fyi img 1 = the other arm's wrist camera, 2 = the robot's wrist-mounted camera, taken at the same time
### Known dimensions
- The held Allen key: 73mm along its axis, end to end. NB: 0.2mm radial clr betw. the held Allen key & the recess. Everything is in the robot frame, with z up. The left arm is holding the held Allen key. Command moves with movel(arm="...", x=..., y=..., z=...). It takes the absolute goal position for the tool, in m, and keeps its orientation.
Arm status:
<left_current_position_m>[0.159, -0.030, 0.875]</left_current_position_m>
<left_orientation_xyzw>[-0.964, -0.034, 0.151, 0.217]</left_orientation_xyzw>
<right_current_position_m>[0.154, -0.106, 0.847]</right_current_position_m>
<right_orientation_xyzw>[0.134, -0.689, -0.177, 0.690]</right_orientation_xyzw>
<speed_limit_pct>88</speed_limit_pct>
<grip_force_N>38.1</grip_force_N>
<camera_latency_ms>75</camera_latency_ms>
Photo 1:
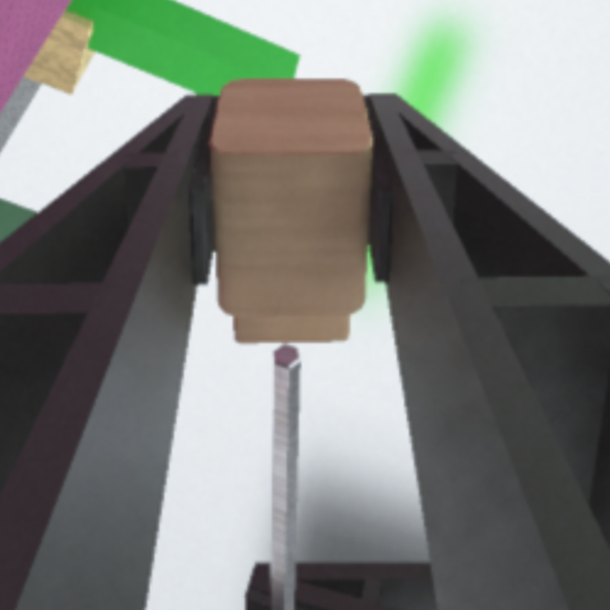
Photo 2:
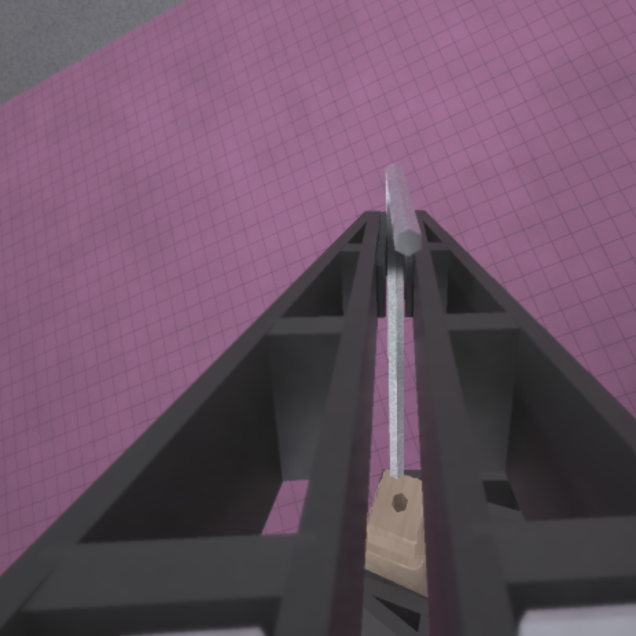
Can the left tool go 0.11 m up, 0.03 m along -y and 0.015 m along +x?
movel(arm="left", x=0.174, y=-0.060, z=0.985)
